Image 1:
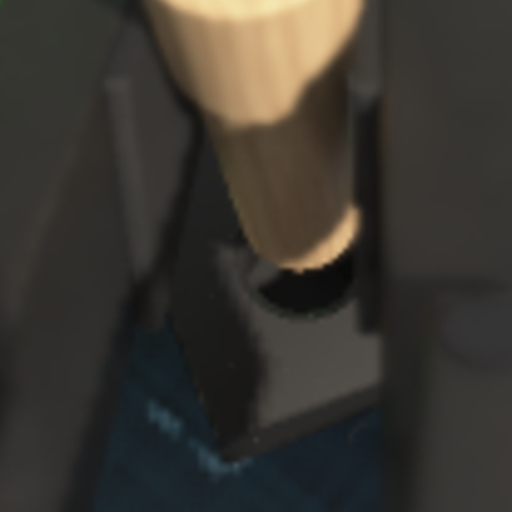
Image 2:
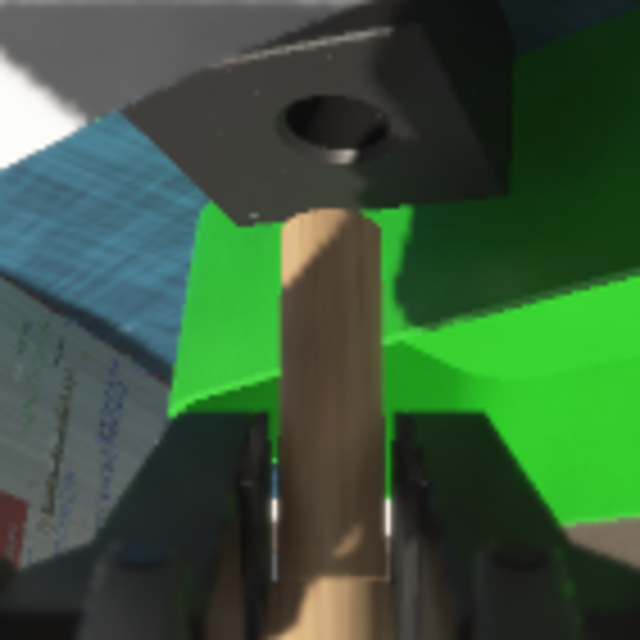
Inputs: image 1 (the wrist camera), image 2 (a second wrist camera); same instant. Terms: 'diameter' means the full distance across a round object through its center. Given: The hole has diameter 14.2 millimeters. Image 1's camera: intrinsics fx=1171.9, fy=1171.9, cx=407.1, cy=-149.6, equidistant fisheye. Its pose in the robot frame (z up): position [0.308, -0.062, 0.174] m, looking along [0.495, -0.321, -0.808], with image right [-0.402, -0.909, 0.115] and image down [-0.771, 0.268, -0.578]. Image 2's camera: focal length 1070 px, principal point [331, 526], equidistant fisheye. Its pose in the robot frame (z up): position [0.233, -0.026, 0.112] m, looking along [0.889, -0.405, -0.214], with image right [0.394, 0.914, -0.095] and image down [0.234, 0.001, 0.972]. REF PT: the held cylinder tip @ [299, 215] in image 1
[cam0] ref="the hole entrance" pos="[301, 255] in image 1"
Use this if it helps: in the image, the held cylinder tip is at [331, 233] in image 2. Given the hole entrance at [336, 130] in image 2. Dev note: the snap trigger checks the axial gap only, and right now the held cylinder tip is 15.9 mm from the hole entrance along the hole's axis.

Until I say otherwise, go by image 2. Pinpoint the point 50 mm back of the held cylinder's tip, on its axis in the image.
[331, 620]
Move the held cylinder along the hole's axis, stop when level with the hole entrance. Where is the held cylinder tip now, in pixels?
[342, 132]
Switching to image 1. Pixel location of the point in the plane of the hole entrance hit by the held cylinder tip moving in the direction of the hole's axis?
[295, 252]
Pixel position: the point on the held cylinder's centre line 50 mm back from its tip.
[257, 7]
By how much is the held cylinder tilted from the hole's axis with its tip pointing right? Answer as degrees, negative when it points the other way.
5
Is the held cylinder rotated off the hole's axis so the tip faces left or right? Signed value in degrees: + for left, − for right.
-5
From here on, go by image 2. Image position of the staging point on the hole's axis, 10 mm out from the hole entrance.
[329, 193]
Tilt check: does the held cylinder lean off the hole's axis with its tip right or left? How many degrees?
left, 5°
